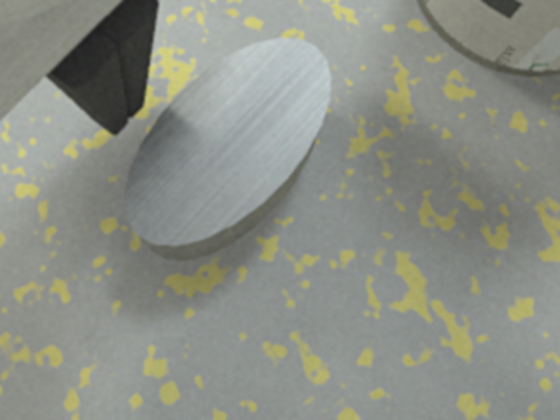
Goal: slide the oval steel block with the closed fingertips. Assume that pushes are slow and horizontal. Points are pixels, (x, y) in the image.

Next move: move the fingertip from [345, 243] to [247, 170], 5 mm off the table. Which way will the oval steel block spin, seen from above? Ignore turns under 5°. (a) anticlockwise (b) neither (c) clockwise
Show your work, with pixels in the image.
In the image, it goes mostly left.
The center of mass is at [232, 150]. Projected to the push's height, it's at [232, 159].
The push's line passes through the center of mass.
Pushing left, through the center of mass, slides it with almost no turn.
Answer: b
